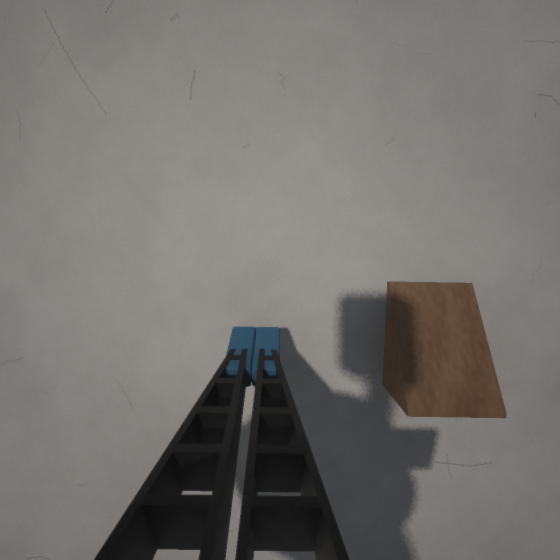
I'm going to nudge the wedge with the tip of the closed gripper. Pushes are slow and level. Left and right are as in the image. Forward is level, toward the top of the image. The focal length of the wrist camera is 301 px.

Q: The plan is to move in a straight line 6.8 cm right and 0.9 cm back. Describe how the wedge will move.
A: It slides along with almost no turn.

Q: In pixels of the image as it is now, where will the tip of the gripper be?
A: (407, 353)

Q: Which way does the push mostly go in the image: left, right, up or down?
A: right

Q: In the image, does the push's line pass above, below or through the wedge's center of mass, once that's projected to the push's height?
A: Through it
